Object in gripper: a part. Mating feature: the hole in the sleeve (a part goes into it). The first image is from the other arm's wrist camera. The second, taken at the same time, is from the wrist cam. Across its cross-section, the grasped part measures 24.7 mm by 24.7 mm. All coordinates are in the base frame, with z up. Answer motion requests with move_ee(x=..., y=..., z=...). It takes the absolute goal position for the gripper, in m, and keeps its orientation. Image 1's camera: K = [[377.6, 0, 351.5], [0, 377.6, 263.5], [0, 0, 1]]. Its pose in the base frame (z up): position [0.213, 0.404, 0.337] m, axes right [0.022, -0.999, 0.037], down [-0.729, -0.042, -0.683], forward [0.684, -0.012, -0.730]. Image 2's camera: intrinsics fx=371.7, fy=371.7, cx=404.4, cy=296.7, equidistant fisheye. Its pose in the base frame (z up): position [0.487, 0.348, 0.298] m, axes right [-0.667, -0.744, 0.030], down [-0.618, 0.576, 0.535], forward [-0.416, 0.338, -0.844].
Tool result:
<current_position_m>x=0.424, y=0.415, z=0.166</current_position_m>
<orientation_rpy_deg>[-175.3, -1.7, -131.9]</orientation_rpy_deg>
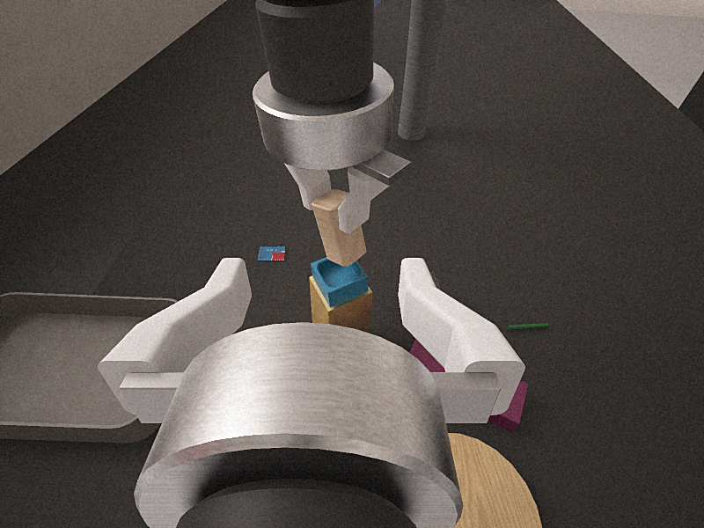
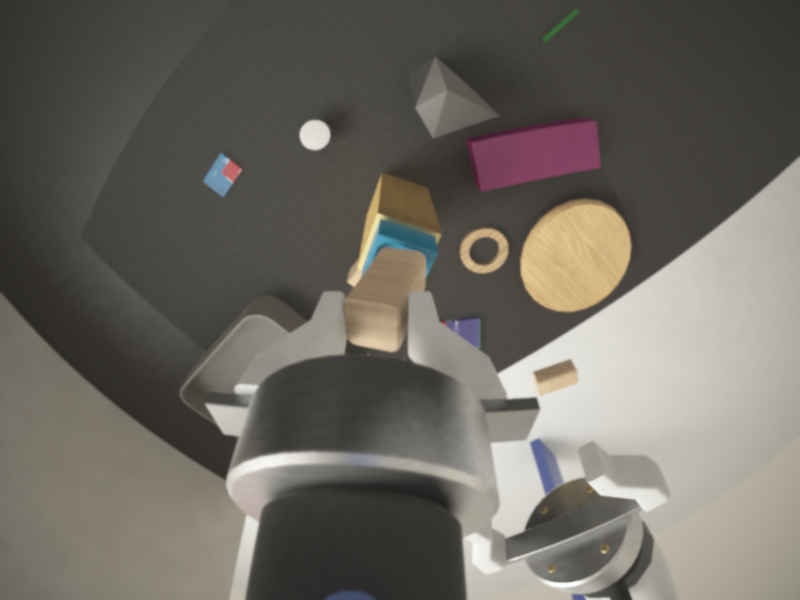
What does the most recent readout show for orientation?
[-175.3, -1.7, -131.9]

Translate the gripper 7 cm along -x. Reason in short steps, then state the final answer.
Now at x=0.424, y=0.415, z=0.166
Move by x=-0.070, y=0.000, z=0.000
x: 0.424 - 0.070 = 0.354
y: 0.415 + 0.000 = 0.415
z: 0.166 + 0.000 = 0.166
=> move_ee(x=0.354, y=0.415, z=0.166)

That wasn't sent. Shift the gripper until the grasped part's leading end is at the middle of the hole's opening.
move_ee(x=0.421, y=0.421, z=0.153)
